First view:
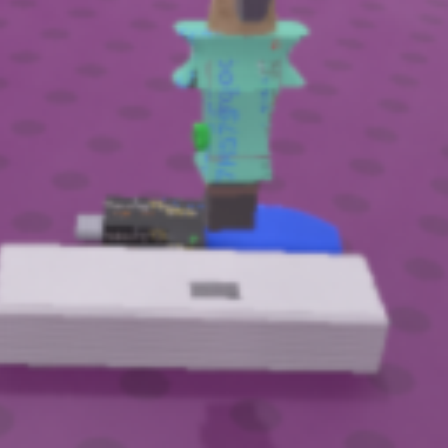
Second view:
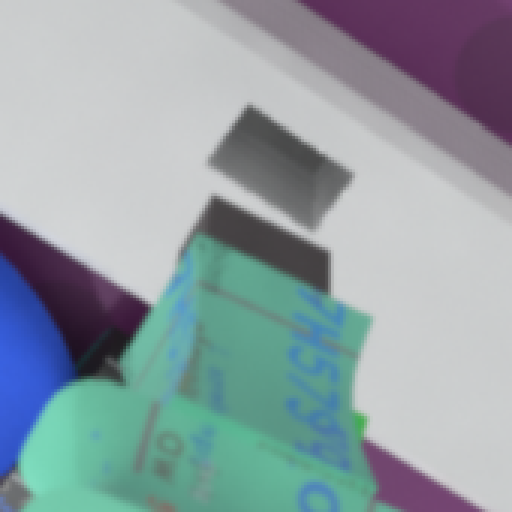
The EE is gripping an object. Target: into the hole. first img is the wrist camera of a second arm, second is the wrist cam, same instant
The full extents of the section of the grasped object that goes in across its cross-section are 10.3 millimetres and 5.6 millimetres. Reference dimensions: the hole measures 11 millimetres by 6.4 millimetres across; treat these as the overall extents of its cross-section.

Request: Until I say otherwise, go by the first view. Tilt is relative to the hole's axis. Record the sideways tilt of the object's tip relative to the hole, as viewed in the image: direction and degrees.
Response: Right, 3°
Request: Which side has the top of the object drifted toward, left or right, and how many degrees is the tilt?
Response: Left, 3°
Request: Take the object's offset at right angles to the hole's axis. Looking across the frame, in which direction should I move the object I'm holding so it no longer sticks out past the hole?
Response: To the left.
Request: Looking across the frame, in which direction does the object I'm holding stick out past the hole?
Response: To the right.
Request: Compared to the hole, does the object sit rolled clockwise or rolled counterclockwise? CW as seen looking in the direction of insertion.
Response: counterclockwise
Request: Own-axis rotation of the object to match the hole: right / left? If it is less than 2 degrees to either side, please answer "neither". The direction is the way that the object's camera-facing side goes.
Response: left
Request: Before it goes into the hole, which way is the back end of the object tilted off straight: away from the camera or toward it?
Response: The back end is tilted 3° away from the camera.
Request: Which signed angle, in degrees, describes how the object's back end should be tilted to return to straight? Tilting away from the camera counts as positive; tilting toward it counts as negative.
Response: -3°
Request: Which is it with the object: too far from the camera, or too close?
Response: Too far from the camera, 1 mm.
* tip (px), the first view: (228, 225)
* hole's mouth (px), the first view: (215, 289)
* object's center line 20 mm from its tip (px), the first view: (234, 139)
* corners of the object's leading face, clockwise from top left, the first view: (203, 220), (247, 218), (253, 230), (208, 232)
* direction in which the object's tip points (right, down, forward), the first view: [-0.03, 0.82, 0.56]
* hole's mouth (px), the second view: (281, 169)
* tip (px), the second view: (255, 249)
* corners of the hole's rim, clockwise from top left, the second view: (248, 104), (356, 175), (313, 232), (205, 163)
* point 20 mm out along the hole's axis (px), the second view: (273, 272)
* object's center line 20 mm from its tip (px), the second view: (242, 392)
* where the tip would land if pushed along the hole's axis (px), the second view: (263, 168)
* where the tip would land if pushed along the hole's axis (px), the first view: (220, 287)
